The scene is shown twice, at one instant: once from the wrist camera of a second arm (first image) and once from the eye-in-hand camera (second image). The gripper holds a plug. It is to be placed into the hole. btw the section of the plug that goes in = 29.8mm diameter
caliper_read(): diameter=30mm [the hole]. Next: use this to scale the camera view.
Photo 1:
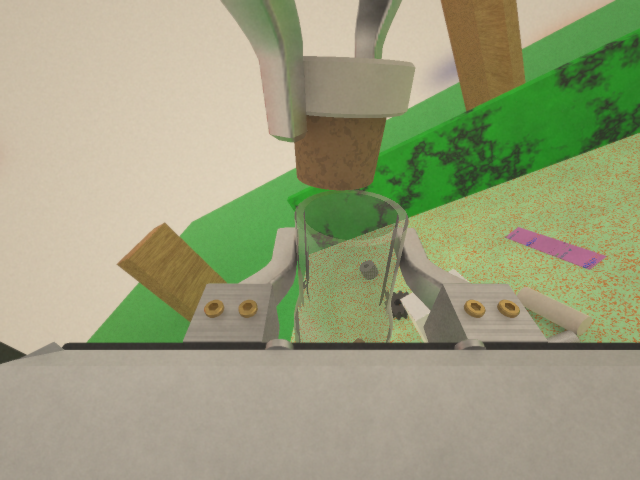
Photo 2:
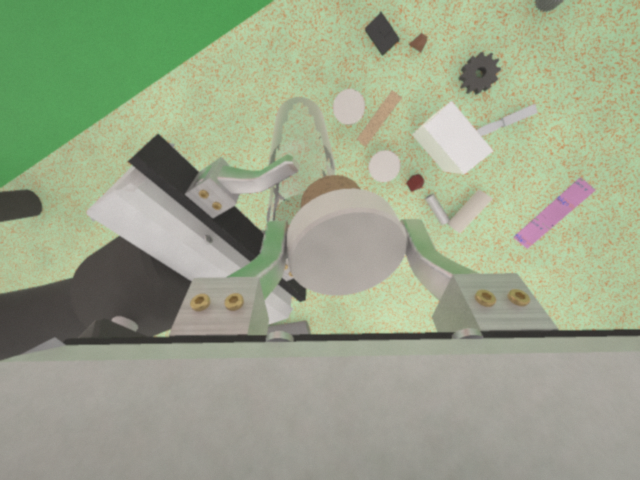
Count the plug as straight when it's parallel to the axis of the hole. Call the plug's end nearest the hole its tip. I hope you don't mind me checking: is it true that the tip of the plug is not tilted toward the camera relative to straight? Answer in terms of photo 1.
No

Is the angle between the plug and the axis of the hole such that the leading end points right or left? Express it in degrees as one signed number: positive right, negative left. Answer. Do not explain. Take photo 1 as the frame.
-2

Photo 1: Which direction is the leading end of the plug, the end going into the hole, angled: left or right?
left

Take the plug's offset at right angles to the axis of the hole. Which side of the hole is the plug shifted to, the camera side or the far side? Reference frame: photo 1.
The far side, 17 mm.
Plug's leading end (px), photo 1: (334,176)
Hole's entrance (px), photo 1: (350,213)
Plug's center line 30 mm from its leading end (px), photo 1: (341,79)
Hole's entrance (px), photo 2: (304,220)
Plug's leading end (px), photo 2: (331,203)
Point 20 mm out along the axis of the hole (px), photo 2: (305,249)
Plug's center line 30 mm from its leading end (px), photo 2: (346,250)
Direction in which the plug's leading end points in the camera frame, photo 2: [-0.14, -0.66, 0.74]
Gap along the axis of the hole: 5 mm
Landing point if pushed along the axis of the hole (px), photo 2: (330,196)
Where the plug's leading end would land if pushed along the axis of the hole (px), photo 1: (334,189)
